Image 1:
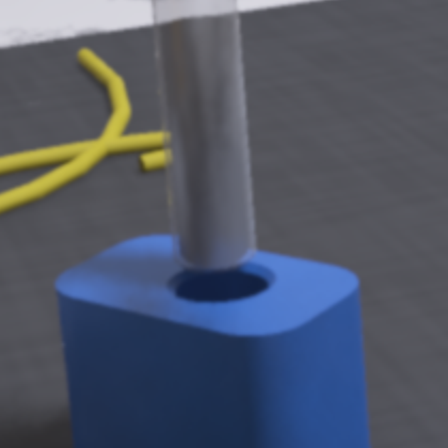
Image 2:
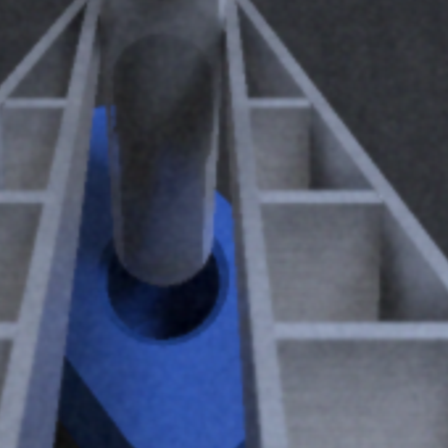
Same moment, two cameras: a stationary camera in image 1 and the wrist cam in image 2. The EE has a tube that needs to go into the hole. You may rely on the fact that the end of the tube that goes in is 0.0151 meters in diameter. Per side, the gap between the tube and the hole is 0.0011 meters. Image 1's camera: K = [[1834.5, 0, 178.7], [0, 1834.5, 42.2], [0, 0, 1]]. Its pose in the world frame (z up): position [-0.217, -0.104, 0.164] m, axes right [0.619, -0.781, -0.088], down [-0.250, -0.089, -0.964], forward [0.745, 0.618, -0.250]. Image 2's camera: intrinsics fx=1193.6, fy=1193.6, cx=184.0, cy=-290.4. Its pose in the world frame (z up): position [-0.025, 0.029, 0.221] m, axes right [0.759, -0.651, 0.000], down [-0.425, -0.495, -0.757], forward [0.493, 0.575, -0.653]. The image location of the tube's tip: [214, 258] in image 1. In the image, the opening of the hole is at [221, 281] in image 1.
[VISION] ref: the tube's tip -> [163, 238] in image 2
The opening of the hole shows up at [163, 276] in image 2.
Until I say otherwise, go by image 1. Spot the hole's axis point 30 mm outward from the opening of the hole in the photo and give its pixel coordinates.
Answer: [207, 124]
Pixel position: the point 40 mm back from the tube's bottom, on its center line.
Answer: [198, 48]
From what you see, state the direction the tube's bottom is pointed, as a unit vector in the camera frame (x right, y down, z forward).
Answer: [0.08, 0.97, 0.25]
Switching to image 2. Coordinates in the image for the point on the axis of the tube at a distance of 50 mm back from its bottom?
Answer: [162, 51]
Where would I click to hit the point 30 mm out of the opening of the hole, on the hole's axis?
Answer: [160, 176]
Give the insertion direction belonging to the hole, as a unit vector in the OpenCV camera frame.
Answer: [0.00, 0.76, 0.65]
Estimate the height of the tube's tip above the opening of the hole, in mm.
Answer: 2.8 mm
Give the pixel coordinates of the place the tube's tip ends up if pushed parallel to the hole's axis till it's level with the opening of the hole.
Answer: [163, 246]
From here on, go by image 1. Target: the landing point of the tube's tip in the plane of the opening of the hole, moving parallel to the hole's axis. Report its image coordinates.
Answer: [216, 272]
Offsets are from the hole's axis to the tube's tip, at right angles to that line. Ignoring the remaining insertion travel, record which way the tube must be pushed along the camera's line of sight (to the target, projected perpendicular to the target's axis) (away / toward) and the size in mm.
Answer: Toward, 4.4 mm
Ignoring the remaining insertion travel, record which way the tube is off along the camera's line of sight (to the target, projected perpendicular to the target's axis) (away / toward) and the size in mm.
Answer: Away, 4.4 mm
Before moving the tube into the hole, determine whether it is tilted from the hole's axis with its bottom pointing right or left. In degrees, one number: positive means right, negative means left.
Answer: 0
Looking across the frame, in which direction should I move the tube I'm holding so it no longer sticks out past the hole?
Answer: To the right.
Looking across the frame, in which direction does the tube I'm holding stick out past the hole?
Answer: To the left.
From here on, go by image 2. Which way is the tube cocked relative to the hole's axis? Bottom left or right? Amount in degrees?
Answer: 0 deg
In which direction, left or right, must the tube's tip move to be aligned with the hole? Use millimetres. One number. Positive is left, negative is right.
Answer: +0.2
